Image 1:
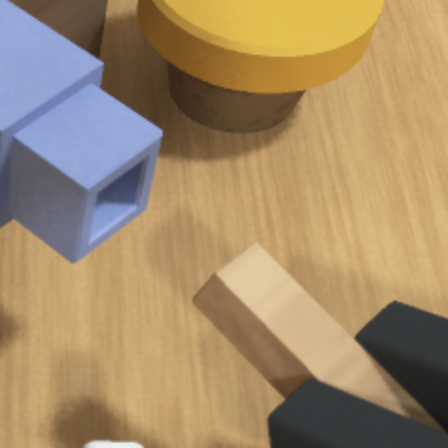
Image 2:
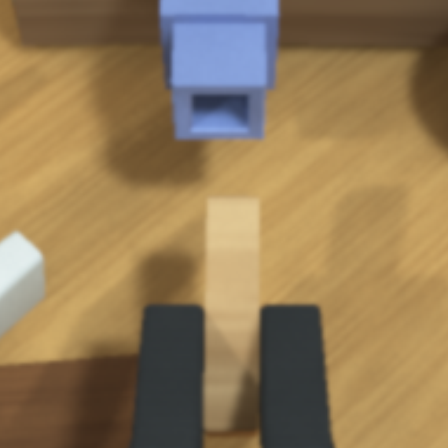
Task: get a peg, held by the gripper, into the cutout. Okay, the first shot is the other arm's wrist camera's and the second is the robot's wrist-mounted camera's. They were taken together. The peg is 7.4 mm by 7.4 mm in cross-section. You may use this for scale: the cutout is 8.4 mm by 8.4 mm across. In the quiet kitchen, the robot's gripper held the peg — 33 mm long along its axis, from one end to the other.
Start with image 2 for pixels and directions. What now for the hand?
Swing the peg's back end 15° towards the camera, pivoting on its leading end. Move the peg 2.1 mm left and 2.1 mm towards the camera. Then push it straight in.
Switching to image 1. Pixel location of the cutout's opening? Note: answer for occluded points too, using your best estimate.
[118, 200]
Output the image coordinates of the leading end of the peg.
[221, 270]
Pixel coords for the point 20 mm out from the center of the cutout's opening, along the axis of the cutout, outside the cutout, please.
[249, 293]
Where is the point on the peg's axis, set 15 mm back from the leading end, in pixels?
[312, 363]
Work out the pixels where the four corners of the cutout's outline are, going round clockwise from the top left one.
[99, 193], [146, 159], [136, 206], [91, 240]
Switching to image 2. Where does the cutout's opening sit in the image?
[219, 113]
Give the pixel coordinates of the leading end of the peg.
[233, 203]
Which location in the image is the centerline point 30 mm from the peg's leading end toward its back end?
[231, 410]
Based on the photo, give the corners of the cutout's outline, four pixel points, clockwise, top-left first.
[190, 95], [247, 96], [246, 130], [191, 130]
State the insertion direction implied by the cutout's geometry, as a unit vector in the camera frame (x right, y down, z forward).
[0.00, -0.87, 0.49]
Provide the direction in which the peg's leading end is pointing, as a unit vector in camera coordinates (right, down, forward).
[0.01, -0.97, 0.25]
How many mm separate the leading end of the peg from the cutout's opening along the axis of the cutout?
14.8 mm
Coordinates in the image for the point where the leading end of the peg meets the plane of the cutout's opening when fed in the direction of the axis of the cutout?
[233, 122]
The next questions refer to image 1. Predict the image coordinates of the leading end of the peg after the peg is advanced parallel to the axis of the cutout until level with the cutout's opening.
[128, 203]
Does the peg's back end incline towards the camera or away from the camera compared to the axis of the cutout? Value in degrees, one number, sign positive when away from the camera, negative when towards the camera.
12
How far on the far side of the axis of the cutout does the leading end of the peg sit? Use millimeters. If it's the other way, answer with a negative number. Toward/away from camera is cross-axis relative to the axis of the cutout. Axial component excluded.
3.0
